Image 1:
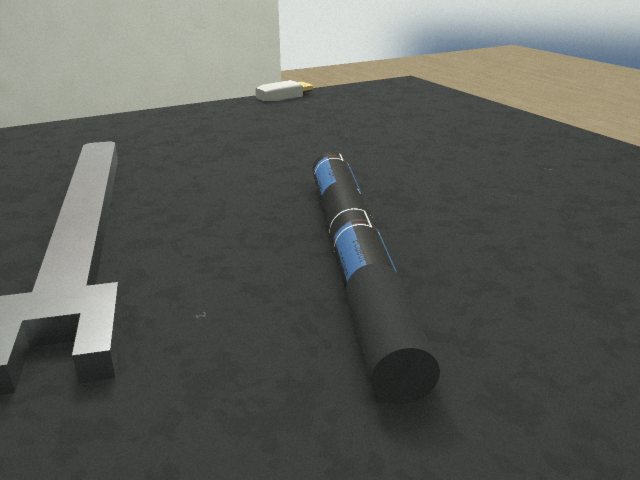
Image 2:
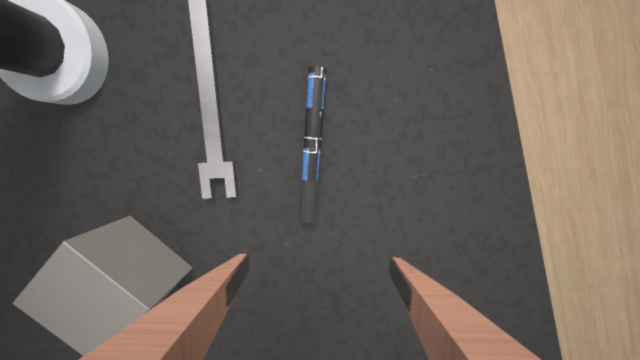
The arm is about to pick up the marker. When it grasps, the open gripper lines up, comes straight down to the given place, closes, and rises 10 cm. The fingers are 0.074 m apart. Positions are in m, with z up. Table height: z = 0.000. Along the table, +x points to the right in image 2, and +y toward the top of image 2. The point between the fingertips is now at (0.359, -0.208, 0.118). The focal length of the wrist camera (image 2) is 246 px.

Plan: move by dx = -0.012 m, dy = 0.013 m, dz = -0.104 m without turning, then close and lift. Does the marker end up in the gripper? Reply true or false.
false

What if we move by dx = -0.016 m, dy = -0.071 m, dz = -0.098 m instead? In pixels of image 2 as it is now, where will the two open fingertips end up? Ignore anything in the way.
(265, 281) and (342, 283)

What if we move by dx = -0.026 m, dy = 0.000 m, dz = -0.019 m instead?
(215, 246) and (337, 249)

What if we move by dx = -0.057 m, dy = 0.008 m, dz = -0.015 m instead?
(159, 235) and (285, 238)

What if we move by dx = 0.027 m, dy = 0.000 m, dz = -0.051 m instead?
(306, 228) and (408, 231)

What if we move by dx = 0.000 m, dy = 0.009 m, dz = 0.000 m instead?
(248, 245) and (390, 248)

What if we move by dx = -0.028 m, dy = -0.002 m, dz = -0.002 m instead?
(199, 263) and (337, 267)
